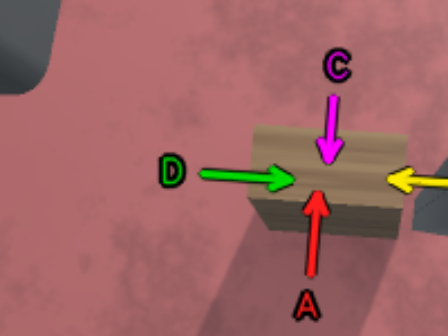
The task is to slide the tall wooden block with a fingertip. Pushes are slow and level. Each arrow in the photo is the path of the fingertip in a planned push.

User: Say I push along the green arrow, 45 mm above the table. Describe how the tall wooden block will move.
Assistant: It slides along with almost no turn.
